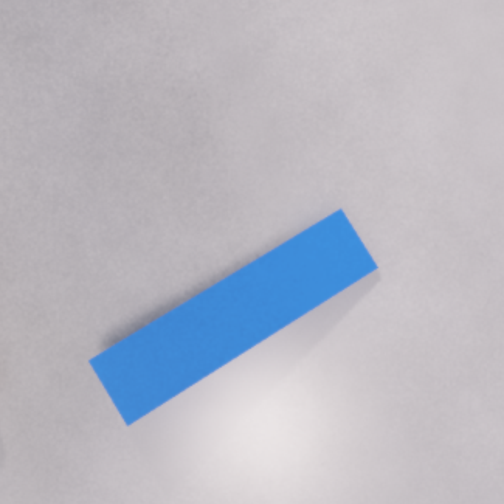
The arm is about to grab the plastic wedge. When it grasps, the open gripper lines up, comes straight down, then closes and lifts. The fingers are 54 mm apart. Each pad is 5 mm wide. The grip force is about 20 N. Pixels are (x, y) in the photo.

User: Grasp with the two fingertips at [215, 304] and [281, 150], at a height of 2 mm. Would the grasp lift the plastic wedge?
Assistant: No.
